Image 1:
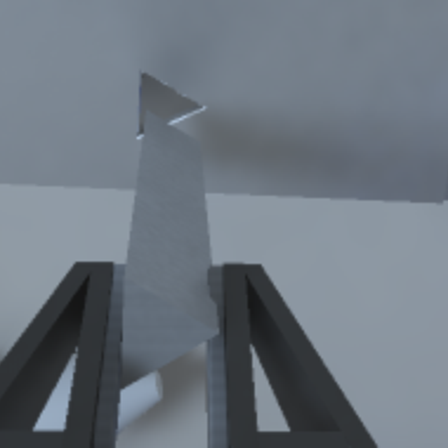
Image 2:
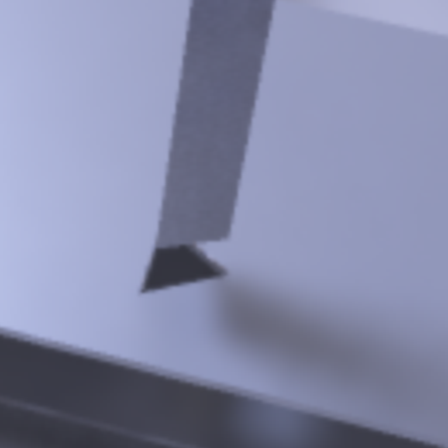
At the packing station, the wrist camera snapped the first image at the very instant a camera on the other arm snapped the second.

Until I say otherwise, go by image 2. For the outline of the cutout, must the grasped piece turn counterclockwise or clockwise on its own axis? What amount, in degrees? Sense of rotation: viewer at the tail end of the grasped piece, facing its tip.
Clockwise, 2 degrees
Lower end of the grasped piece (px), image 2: [185, 229]
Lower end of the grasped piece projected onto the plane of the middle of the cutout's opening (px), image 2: [181, 267]
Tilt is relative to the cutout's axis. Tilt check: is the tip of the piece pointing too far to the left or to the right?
left
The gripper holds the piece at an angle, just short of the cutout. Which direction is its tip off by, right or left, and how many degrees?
Left, 3 degrees
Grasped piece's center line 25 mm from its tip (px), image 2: [217, 31]
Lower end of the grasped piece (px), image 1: [163, 141]
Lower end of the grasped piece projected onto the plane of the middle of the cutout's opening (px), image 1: [165, 110]
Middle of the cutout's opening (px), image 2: [178, 261]
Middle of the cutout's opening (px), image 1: [161, 106]
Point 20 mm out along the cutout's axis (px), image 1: [155, 191]
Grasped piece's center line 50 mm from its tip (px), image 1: [155, 307]
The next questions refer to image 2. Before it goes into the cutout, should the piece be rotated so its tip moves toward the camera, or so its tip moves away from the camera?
It should be rotated so its tip moves away from the camera.
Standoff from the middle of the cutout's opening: 8 mm
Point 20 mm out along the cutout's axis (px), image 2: [187, 156]
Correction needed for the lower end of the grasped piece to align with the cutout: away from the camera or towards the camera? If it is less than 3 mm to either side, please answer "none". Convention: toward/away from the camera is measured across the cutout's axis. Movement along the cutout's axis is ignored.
none
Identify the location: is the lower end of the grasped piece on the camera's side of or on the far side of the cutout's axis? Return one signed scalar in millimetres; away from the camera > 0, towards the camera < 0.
-1
